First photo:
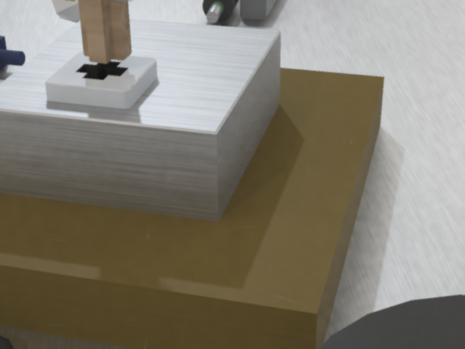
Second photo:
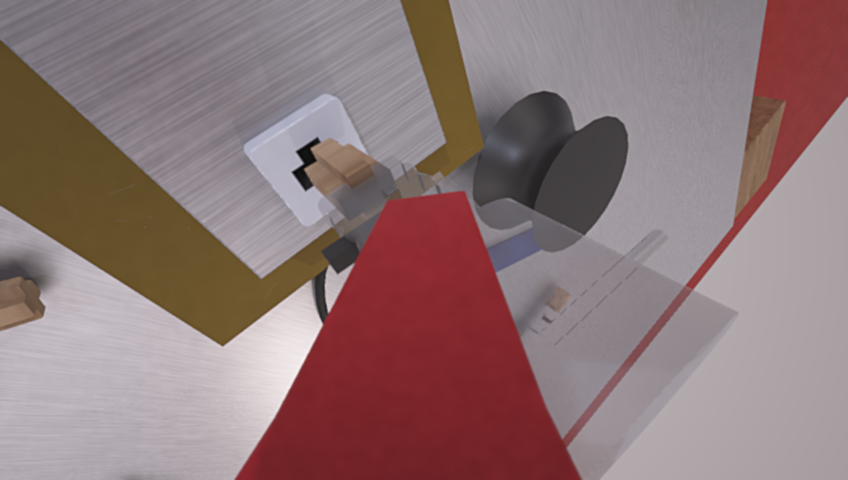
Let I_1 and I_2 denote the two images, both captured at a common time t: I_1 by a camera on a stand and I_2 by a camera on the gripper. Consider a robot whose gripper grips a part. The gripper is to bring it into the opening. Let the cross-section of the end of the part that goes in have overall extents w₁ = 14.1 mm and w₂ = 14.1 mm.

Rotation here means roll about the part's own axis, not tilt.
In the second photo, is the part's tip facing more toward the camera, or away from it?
Away

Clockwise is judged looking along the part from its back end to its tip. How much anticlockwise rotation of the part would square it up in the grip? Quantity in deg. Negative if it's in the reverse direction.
-6

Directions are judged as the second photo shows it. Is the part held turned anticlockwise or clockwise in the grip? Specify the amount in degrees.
Anticlockwise, 6 degrees

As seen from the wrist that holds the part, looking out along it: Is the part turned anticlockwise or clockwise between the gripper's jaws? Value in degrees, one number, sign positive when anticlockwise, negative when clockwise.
6
